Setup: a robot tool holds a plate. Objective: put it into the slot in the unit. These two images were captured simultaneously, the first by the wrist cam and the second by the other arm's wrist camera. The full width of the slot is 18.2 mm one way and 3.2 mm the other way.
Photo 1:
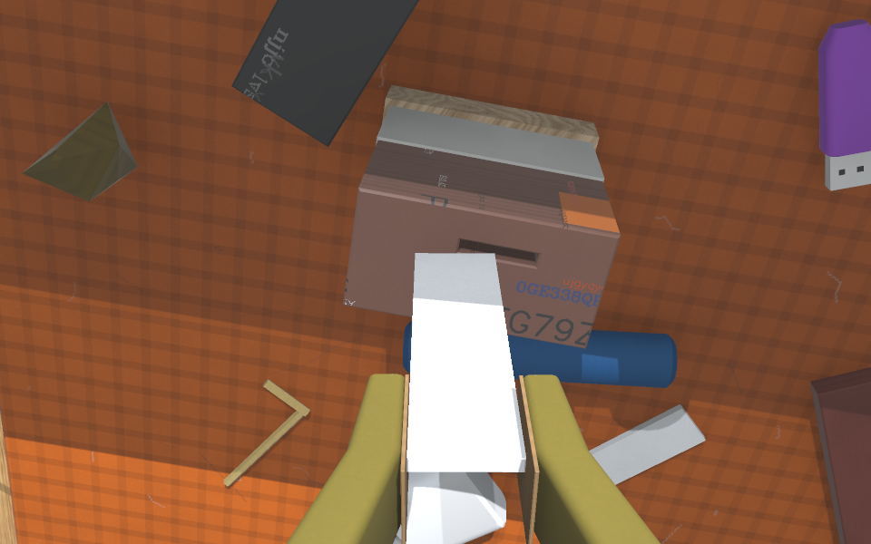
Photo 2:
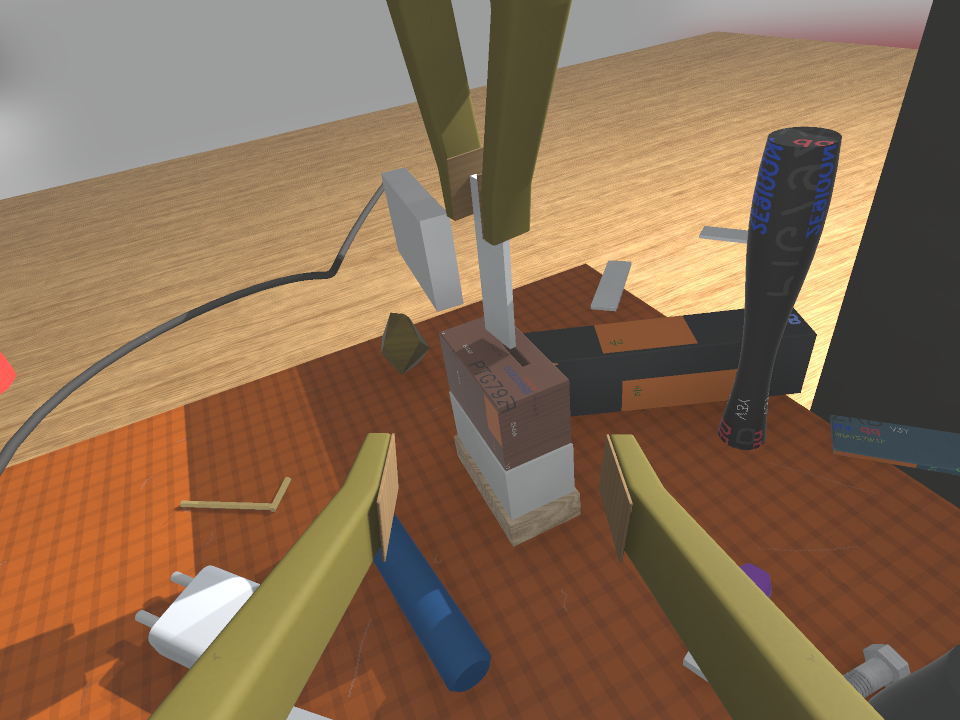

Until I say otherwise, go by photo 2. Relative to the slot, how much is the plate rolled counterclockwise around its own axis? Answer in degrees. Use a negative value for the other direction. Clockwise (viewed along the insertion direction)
9
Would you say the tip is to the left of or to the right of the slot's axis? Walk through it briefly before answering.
Tip at (500, 337), slot at (515, 353)
Gap along the axis ≈ 2.8 mm
Pushed straight in, it lands at (501, 343)
Its miss has a component of 13.1 px left
Scale that way ≈ 2.41 px/mm
Offset = 13.1 / 2.41 = 5.4 mm
Answer: left
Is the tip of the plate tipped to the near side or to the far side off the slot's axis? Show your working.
If it were straight, the plate would be seen about 55° from end-on
It's seen about 52° from end-on
Its tail end leans 55 - 52 = 3° to the near side, so its tip points to the far side
Answer: far side
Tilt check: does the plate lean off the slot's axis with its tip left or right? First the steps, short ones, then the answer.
Tip at (500, 337)
30 mm back along its center line: (495, 276)
If it were straight, that would be at (492, 274)
The difference has a component of 2.3 px right
At about 2.6 px/mm, that's 2.3 / 2.6 = 0.9 mm
Its tail end leans asin(0.9 / 30) = 2° that way, so its tip points left
Answer: left
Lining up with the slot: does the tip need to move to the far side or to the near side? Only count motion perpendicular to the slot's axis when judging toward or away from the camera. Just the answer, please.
near side
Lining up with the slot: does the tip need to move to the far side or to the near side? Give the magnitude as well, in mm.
near side, 8.1 mm
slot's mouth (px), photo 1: (498, 253)
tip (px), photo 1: (454, 258)
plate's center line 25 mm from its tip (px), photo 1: (458, 316)
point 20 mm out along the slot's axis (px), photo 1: (498, 296)
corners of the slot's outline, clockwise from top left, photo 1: (460, 240), (539, 254), (535, 267), (457, 252)
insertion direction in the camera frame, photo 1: [0.07, -0.46, 0.88]
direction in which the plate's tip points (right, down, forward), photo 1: [0.00, -0.47, 0.88]
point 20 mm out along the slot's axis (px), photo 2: (511, 312)
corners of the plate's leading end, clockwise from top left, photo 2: (485, 329), (491, 326), (515, 346), (510, 349)
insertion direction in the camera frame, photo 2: [0.12, 0.79, 0.59]
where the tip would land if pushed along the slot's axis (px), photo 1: (455, 253)
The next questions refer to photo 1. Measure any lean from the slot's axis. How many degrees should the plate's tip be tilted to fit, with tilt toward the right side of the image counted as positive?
4°
